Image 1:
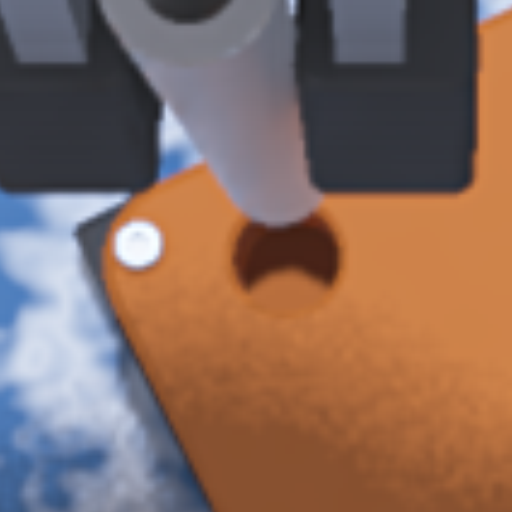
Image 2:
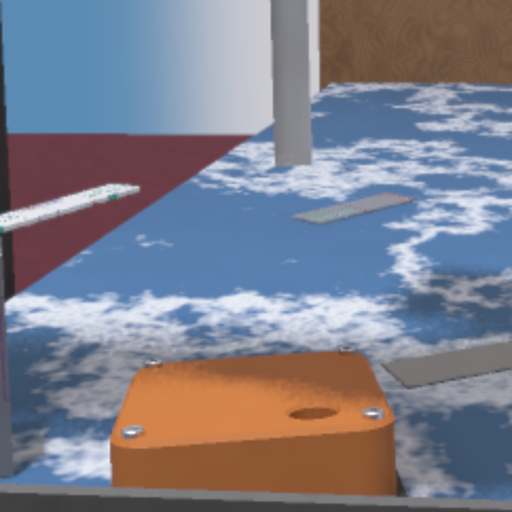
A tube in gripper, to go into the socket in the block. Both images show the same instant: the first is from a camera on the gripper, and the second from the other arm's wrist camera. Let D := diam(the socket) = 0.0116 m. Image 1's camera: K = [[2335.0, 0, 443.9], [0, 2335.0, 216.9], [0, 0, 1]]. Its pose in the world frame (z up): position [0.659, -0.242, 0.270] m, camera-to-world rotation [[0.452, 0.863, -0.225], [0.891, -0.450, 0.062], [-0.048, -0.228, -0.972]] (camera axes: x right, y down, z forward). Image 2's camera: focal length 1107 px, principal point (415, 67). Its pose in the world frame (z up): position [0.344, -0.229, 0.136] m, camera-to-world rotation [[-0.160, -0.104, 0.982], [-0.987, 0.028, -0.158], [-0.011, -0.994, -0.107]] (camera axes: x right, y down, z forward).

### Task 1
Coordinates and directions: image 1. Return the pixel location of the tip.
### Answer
(277, 170)

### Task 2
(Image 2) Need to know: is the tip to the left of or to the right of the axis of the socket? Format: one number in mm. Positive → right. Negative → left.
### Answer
-3

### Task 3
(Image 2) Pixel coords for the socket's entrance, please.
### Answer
(313, 411)

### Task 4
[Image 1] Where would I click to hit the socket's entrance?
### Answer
(286, 257)

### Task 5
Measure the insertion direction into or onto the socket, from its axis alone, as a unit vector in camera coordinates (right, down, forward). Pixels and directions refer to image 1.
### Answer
[-0.01, 0.12, 0.99]

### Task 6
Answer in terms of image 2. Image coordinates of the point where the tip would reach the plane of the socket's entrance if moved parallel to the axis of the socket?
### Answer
(300, 411)

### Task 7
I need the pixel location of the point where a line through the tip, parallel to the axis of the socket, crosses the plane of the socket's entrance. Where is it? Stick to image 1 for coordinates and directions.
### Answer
(311, 247)

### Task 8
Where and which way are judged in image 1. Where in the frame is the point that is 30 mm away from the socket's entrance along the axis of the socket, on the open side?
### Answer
(267, 224)

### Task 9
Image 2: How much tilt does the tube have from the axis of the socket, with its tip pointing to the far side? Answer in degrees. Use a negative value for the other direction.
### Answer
-1.3

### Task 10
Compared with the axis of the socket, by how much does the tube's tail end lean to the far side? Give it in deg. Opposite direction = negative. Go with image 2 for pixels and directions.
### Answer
1.3

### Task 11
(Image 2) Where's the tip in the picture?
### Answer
(293, 165)

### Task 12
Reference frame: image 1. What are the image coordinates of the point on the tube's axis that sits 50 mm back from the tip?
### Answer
(233, 73)

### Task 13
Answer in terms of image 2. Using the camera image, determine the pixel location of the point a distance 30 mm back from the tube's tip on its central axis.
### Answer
(290, 39)

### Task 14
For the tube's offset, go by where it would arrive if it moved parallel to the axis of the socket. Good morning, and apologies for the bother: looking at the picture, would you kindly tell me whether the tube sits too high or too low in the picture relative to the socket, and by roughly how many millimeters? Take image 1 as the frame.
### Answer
Too high, by 1 mm

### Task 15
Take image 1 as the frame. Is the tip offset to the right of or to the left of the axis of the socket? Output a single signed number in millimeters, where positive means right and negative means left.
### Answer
3
